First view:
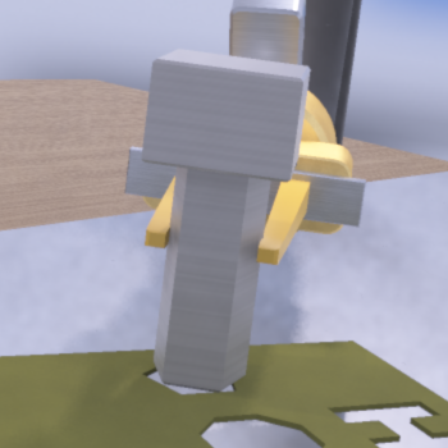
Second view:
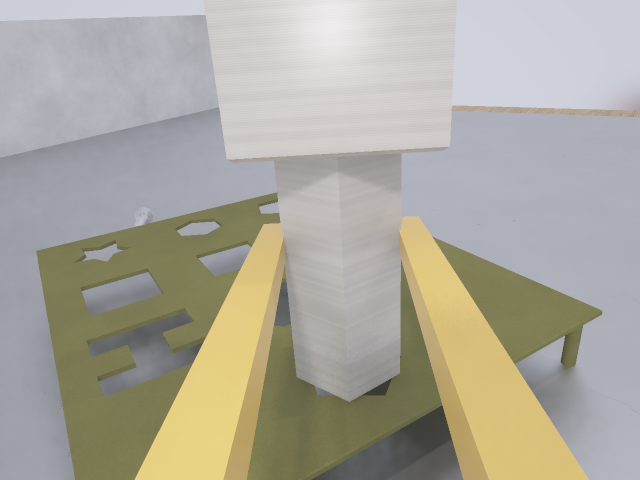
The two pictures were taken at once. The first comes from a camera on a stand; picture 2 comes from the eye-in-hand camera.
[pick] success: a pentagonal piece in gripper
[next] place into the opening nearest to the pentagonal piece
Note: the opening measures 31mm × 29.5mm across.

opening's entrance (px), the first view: (192, 377)
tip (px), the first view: (196, 376)
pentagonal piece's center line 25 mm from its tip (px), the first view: (206, 301)
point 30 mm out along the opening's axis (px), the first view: (203, 287)
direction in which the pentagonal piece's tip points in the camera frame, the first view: [-0.13, 0.98, 0.13]
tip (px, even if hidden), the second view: (347, 367)
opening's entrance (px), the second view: (352, 365)
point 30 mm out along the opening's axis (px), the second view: (348, 280)
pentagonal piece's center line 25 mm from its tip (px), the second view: (344, 297)
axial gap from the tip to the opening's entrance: 0 mm
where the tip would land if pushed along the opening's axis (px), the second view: (347, 368)
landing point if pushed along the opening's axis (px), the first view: (196, 376)
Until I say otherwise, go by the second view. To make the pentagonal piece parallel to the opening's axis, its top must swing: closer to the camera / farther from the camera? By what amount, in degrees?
0 deg
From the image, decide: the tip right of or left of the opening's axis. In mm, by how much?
1 mm left
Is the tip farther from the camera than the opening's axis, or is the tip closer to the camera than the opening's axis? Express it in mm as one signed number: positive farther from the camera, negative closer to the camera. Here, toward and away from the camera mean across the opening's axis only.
-1
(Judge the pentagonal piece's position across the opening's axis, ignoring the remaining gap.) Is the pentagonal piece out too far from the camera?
No
